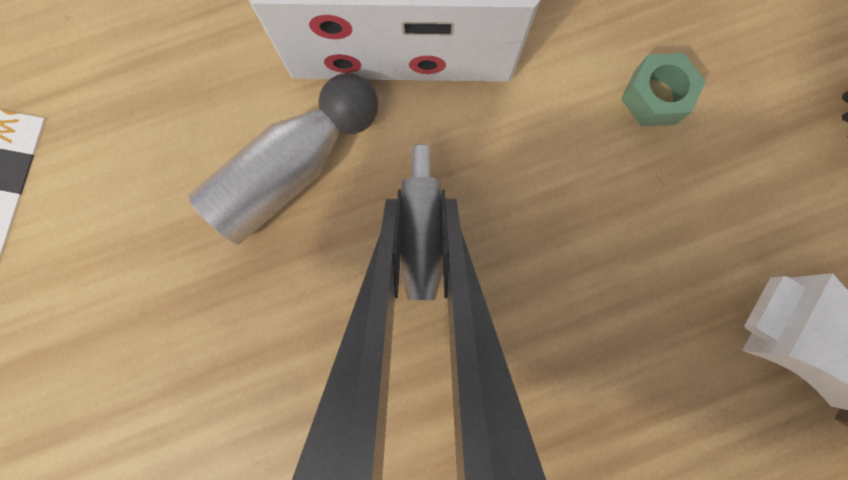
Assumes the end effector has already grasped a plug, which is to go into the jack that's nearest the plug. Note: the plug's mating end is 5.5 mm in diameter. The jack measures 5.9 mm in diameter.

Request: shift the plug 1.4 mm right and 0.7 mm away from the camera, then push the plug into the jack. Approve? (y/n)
Yes. It's already straight, so go ahead.
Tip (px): [421, 145]
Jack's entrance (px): [427, 65]
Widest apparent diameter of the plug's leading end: 13 px
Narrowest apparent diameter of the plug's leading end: 4 px
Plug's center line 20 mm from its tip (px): [421, 213]
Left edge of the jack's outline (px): [417, 64]
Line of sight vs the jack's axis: 62°
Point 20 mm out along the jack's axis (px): [426, 129]
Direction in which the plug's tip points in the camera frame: [0.00, -0.99, 0.15]
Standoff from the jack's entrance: 25.3 mm
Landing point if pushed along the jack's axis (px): [422, 63]
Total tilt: 1°
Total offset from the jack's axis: 1.6 mm
